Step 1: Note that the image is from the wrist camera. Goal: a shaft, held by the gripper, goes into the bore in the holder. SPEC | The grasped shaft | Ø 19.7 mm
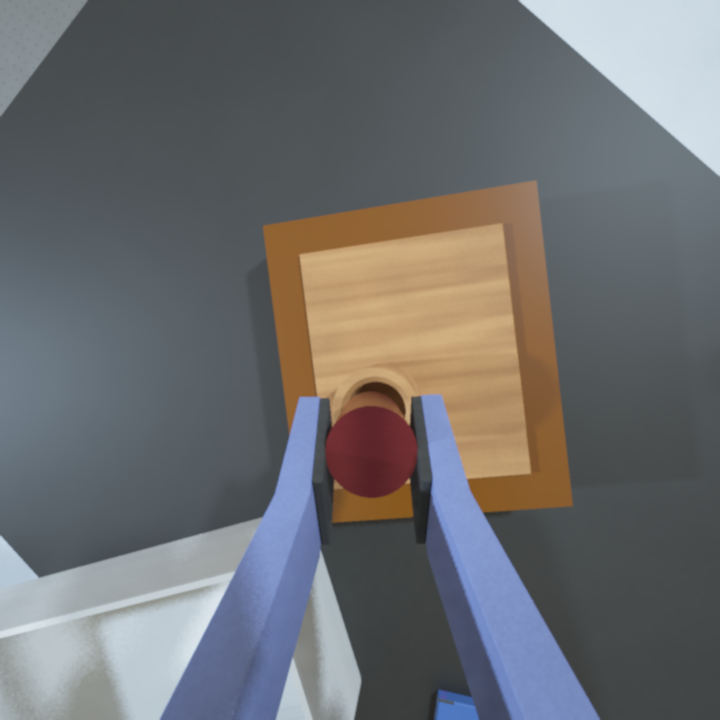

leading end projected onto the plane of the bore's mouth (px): (375, 416)

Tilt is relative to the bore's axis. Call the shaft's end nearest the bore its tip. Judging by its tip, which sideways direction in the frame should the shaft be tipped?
Right

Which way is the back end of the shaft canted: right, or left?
It's canted right.
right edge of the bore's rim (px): (405, 412)
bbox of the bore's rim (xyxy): [346, 382, 405, 441]
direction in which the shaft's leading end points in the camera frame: [0.02, 0.00, 1.00]
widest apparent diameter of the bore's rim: 60 px
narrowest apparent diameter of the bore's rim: 58 px
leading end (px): (370, 423)
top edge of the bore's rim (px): (375, 382)
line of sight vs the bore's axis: 11 degrees
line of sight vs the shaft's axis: 8 degrees

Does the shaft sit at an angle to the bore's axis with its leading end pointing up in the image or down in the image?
down

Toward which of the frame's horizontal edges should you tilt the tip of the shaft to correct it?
Toward the top edge

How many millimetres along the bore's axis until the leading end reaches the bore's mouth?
Hard to tell when looking along the axis: probably 9 to 26 mm. A look from the side would settle it.

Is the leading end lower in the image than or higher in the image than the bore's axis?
lower

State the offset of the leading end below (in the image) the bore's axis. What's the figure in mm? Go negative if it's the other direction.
1.6
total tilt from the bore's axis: 8 degrees
